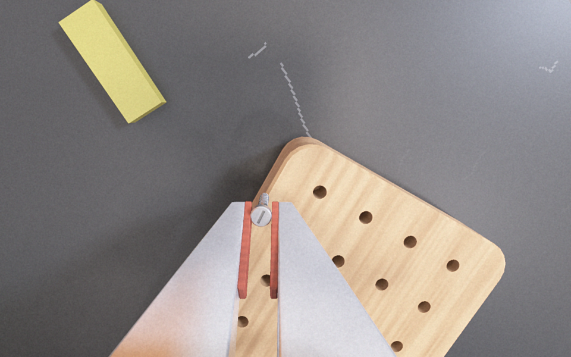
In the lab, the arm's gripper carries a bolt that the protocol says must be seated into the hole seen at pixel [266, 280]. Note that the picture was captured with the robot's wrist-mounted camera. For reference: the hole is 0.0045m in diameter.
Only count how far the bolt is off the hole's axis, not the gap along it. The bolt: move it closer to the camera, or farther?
Farther
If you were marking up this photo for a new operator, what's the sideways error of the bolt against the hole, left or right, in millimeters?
Left, 1.9 mm
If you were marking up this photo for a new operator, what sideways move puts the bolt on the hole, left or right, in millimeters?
Right, 1.9 mm
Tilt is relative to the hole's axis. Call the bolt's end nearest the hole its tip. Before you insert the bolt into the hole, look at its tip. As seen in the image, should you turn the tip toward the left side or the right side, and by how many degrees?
The left side, 1.6 degrees
